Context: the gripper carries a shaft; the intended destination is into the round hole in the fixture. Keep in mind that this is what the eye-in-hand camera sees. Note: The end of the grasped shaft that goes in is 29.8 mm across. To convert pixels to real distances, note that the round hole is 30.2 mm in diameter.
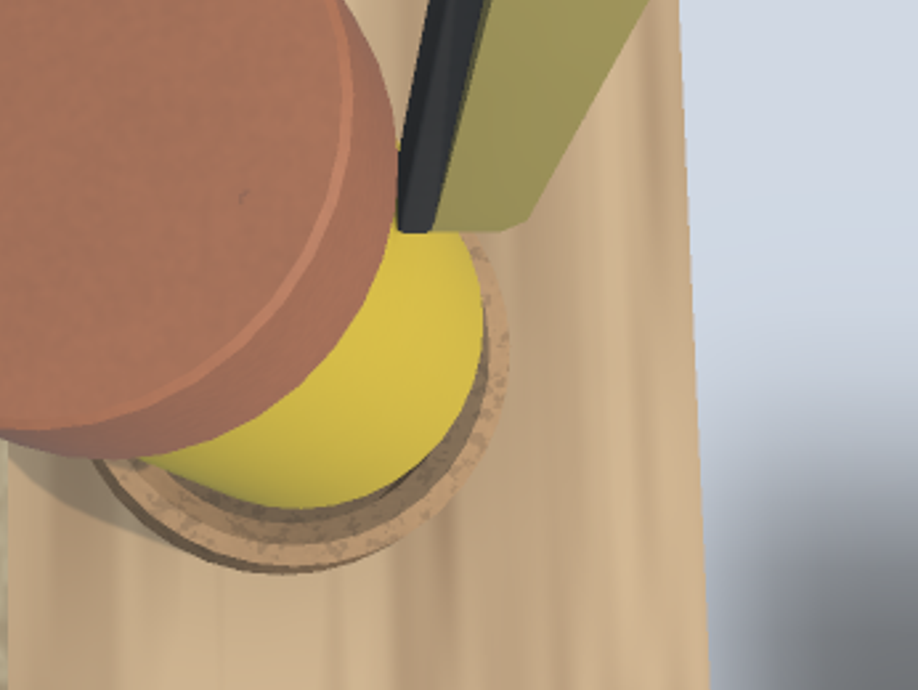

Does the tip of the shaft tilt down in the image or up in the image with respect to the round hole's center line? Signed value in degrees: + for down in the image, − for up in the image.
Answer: -1
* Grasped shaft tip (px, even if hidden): (302, 328)
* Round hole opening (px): (289, 345)
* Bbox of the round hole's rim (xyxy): [115, 174, 465, 519]
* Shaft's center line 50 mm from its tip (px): (167, 219)
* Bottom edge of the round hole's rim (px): (293, 521)
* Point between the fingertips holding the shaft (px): (105, 209)
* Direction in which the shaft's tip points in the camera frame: [0.28, 0.15, 0.95]
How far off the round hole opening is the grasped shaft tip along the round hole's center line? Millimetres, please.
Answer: Hard to tell when looking along the axis: about 0 to 20 mm. A look from the side would settle it.
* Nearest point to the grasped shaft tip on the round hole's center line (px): (302, 326)
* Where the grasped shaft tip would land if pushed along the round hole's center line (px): (289, 346)
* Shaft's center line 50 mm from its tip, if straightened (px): (387, 201)
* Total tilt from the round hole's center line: 16°
